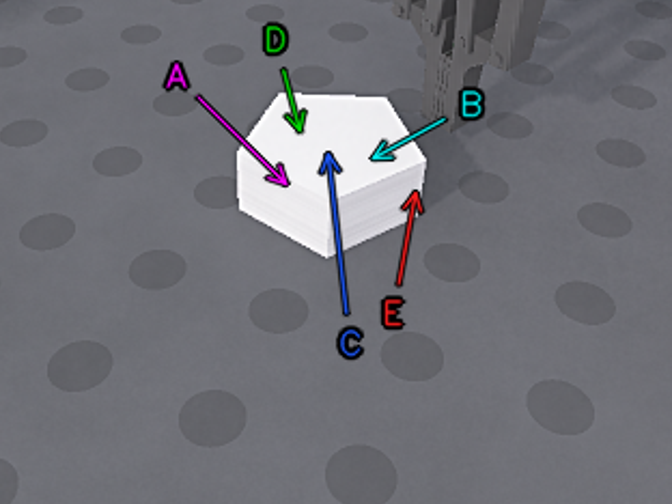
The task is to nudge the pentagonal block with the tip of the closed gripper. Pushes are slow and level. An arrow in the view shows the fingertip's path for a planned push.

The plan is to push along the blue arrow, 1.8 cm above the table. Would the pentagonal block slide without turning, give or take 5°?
No.
